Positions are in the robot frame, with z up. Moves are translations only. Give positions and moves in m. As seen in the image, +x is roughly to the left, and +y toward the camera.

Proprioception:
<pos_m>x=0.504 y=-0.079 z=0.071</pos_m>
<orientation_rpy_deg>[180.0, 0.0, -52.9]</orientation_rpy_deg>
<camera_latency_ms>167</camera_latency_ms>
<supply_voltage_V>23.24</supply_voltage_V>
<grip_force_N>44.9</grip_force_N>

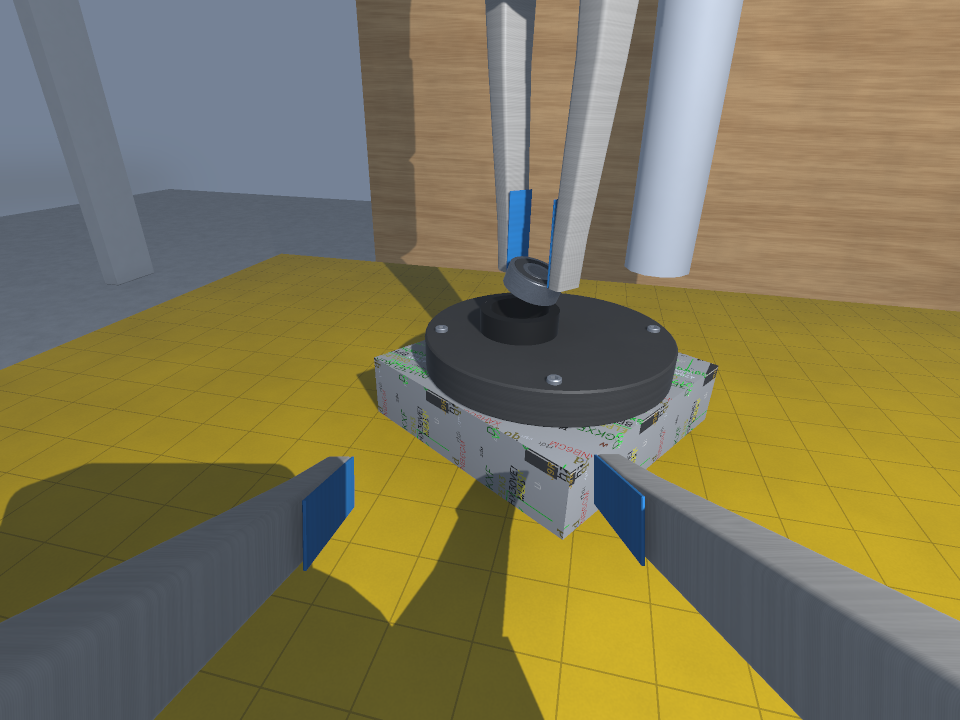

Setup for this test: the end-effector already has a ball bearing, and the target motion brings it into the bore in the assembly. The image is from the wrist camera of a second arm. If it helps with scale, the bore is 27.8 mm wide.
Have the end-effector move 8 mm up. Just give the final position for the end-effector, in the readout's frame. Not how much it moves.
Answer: x=0.504 y=-0.079 z=0.079
